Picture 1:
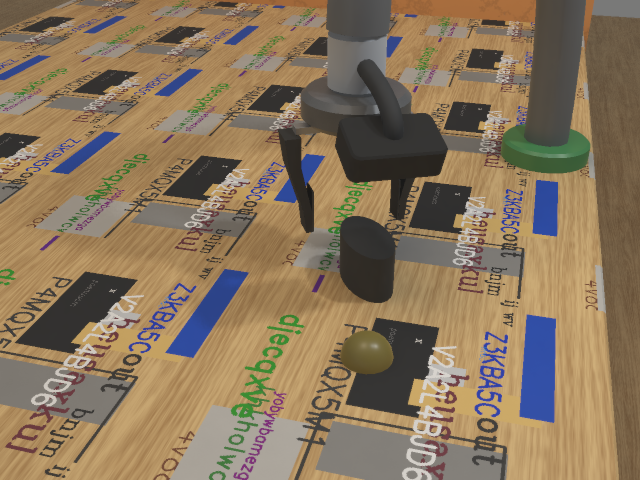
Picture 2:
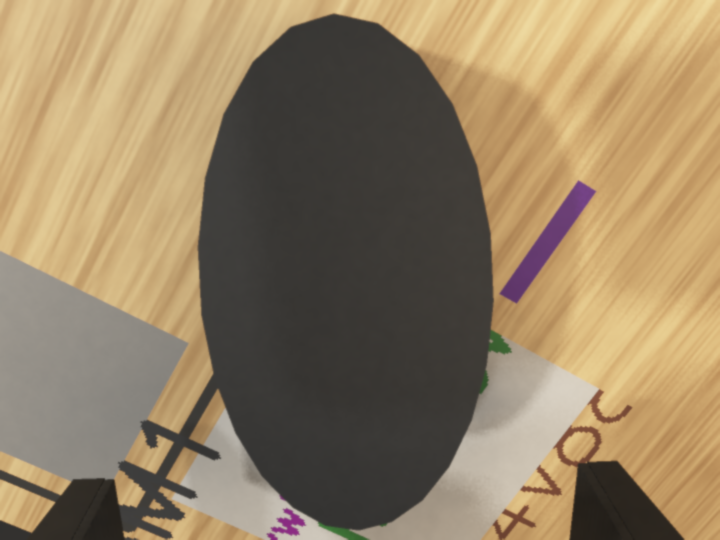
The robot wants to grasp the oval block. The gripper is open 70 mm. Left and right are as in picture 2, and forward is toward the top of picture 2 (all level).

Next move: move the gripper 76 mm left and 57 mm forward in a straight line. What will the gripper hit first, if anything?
The oval block
